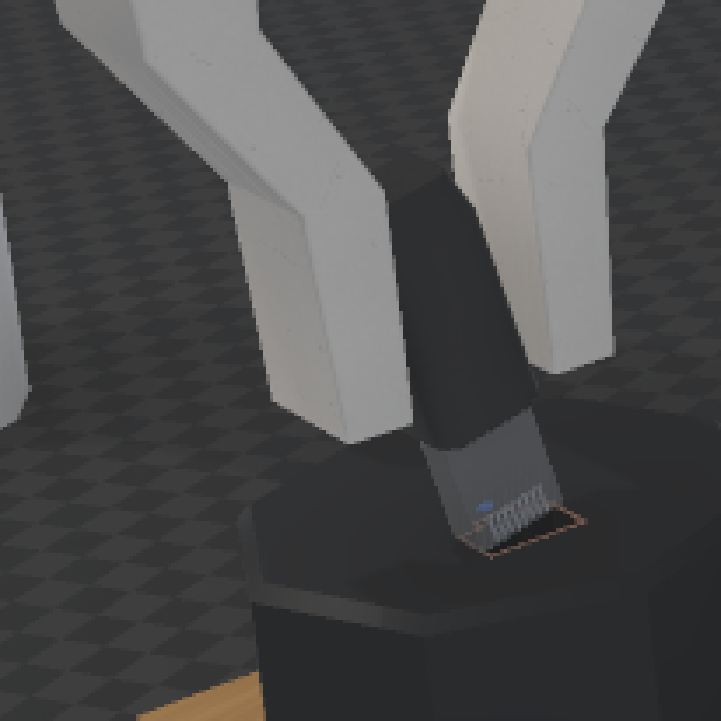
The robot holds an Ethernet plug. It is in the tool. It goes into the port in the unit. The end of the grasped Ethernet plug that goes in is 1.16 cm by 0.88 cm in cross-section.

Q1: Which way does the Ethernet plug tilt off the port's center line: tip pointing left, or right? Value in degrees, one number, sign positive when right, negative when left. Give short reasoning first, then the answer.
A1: Tip at [509, 521]
30 mm back along its center line: [431, 302]
If it were straight, that would be at [481, 280]
The difference has a component of 51.7 px left
At about 8.86 px/mm, that's 51.7 / 8.86 = 5.8 mm
Its rear end leans asin(5.8 / 30) = 11° that way, so its tip points right
Answer: 11

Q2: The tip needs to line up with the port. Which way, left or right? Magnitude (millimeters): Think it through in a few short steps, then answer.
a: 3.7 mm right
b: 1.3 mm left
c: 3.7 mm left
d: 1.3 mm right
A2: Tip at [509, 521], port at [522, 529]
Gap along the axis ≈ 1.4 mm
Pushed straight in, it lands at [511, 531]
Its miss has a component of 11.3 px left
Scale that way ≈ 8.65 px/mm
Offset = 11.3 / 8.65 = 1.3 mm
Answer: d

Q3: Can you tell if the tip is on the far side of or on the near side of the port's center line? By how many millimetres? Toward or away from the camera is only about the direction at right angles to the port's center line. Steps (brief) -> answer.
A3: Tip at [509, 521], port at [522, 529]
Gap along the axis ≈ 1.4 mm
Pushed straight in, it lands at [511, 531]
Its miss has a component of 0.5 px to the near side
Scale that way ≈ 3.46 px/mm
Offset = 0.5 / 3.46 = 0.1 mm
Answer: Near side, 0.1 mm

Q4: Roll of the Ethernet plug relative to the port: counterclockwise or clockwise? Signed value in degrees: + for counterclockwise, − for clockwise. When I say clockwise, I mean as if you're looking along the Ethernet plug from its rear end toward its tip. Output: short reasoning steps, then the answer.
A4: Across its tip, its midline runs from [468, 546] to [550, 495]
Matched to the port, that would run from [468, 546] to [550, 495]
So it's rolled about 0°
Answer: 0

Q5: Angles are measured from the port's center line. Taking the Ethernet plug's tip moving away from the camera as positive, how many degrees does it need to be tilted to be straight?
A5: -6°

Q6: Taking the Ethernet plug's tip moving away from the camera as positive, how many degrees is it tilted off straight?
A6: 6°
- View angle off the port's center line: 66°
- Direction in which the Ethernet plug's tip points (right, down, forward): [0.24, 0.90, 0.35]
